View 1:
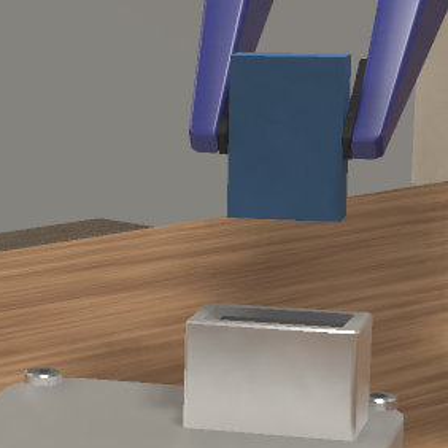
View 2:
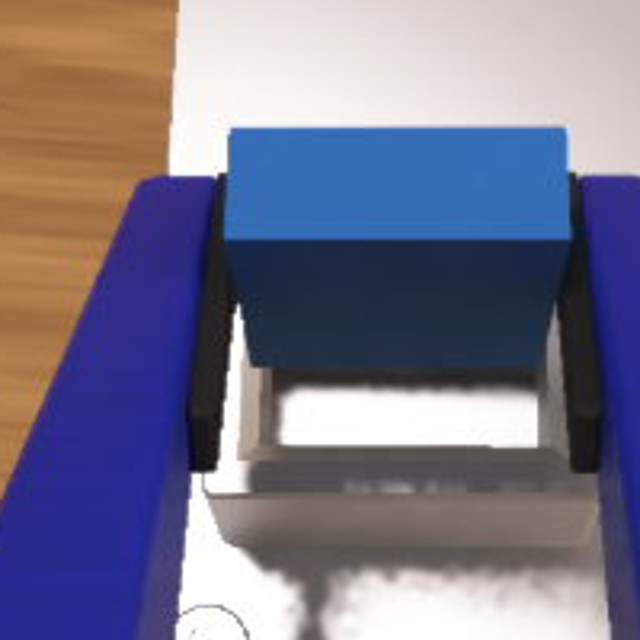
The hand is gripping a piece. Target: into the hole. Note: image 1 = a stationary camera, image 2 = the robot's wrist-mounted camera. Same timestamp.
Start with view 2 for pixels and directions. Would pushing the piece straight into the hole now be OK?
Yes. It's lined up and straight, so push it straight in.

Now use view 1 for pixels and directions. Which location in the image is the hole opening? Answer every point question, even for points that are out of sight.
(279, 316)

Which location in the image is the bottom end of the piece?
(286, 217)

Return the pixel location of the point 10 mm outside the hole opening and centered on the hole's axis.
(281, 258)

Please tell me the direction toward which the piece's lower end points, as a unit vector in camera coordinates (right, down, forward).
[0.01, 0.97, 0.23]

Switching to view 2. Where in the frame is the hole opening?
(404, 379)

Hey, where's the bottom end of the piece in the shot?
(396, 319)

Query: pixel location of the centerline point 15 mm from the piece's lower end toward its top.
(396, 249)

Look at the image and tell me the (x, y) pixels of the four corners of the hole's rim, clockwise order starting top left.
(261, 320), (547, 320), (550, 441), (256, 440)

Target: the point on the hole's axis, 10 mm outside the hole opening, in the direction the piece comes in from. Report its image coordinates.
(404, 343)

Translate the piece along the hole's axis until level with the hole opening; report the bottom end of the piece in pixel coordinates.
(397, 383)

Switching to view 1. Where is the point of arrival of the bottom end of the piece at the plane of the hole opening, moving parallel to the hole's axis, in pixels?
(283, 316)
